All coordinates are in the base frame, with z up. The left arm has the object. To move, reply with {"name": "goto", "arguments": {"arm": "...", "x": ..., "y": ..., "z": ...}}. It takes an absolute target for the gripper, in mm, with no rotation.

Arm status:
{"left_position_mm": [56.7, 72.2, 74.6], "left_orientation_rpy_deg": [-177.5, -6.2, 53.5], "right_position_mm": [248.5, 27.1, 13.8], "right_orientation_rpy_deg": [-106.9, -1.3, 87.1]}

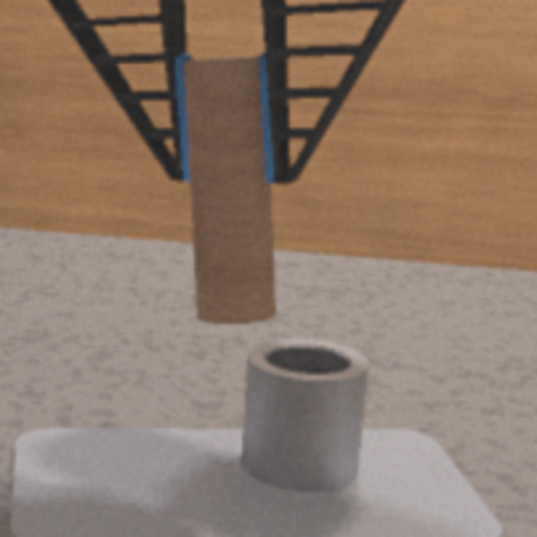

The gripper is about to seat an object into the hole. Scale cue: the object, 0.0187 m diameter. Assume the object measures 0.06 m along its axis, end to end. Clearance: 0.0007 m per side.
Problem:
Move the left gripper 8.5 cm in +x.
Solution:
{"name": "goto", "arguments": {"arm": "left", "x": 141.7, "y": 72.2, "z": 74.6}}
